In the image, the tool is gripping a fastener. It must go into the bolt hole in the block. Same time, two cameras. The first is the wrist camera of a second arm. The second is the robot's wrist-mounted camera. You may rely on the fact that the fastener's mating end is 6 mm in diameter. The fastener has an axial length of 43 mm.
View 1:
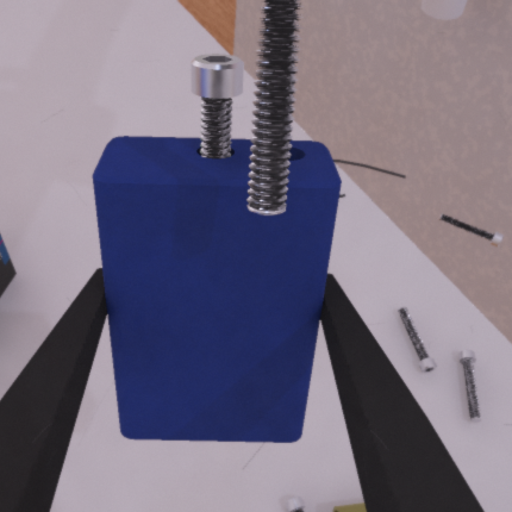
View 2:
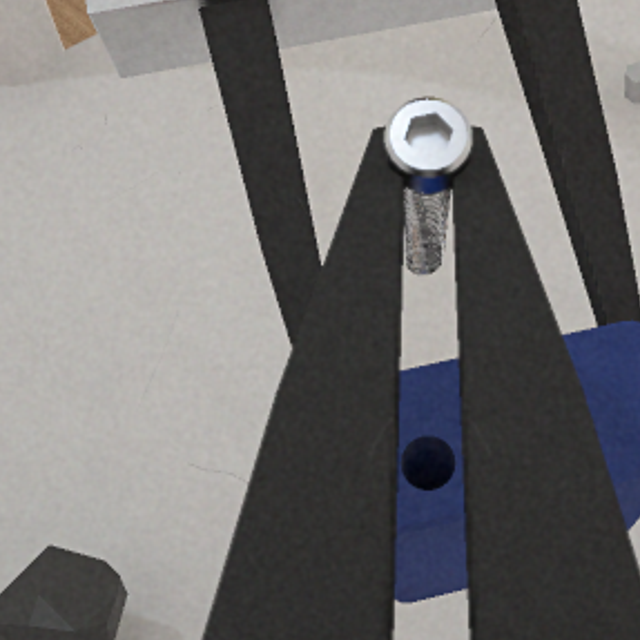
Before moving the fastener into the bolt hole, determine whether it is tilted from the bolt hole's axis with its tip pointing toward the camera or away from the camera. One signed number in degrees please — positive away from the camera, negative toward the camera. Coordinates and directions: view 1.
-7
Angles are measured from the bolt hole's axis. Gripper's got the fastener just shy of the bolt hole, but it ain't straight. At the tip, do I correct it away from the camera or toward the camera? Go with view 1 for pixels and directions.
Away
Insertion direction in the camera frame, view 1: [-0.02, 0.82, 0.57]
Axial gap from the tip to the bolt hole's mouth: 2.3 mm
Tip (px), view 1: (266,209)
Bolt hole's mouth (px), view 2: (428,462)
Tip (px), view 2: (423,256)
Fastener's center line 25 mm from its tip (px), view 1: (279,24)
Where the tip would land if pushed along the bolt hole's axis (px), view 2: (423,263)
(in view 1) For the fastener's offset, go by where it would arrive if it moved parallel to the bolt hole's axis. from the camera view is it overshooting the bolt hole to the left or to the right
to the left
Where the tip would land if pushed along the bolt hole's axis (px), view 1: (265,223)
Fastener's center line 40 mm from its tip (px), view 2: (428,146)
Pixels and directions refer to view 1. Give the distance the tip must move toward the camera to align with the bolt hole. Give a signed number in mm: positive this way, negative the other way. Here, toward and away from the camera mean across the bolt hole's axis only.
-28.8
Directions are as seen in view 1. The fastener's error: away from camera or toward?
Toward the camera.
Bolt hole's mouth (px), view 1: (286,153)
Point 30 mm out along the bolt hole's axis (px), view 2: (427,393)
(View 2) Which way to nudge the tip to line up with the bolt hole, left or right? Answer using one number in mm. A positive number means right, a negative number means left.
+0.2
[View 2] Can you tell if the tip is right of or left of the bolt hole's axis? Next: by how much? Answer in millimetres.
Left, 0.2 mm
